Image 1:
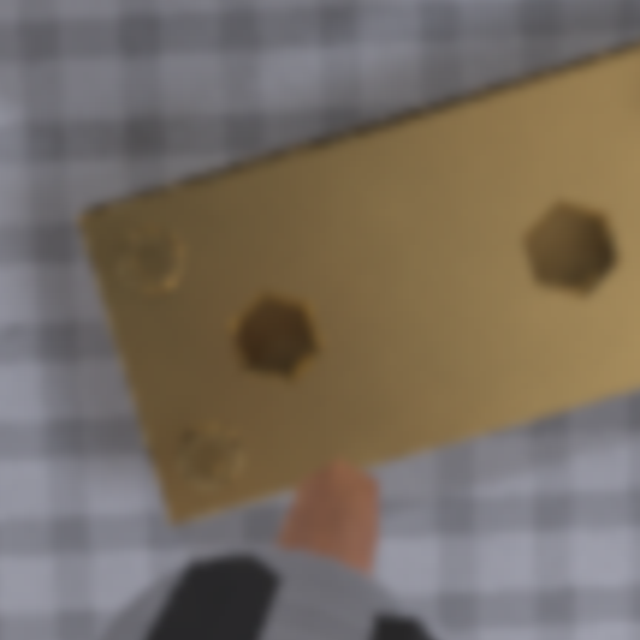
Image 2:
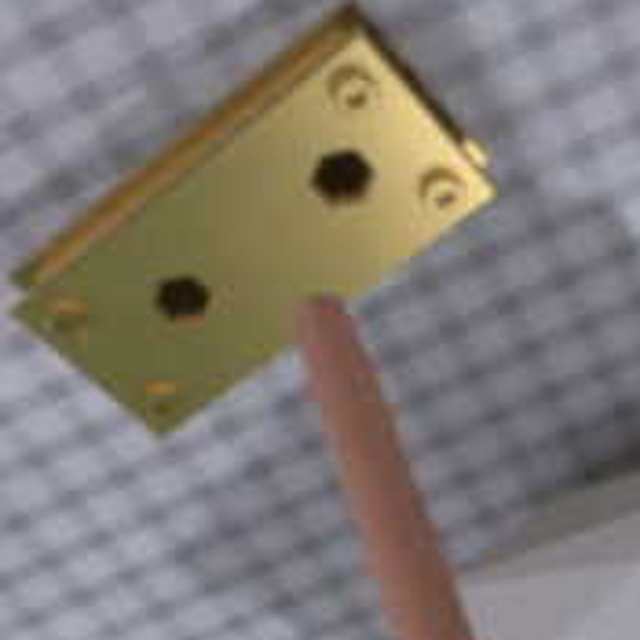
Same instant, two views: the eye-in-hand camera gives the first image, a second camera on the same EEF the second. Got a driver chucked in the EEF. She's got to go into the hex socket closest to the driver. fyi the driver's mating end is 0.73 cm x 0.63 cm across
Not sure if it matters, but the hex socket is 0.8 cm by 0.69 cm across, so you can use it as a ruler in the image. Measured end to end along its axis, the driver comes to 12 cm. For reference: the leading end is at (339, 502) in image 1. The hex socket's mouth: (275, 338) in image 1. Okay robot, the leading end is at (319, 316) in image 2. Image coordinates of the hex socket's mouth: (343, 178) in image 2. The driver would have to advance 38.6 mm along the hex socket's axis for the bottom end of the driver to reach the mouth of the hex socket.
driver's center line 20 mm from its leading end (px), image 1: (324, 555)
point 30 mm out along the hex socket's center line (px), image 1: (278, 387)
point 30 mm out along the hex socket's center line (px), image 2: (374, 310)
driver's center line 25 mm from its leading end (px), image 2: (365, 445)
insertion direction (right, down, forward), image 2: [-0.19, -0.73, 0.65]
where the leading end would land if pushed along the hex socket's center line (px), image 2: (285, 142)
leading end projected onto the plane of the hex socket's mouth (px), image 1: (327, 424)
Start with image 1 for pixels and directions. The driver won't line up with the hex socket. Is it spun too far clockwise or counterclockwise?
It's spun 14° too far clockwise.
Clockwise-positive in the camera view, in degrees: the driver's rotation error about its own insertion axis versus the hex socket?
14°
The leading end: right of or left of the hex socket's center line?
right
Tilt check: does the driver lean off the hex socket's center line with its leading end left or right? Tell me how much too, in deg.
right, 5°
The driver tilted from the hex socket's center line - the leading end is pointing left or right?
right
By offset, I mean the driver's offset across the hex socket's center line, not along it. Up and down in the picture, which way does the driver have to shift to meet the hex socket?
Up
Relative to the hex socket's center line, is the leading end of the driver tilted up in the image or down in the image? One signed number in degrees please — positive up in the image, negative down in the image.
0
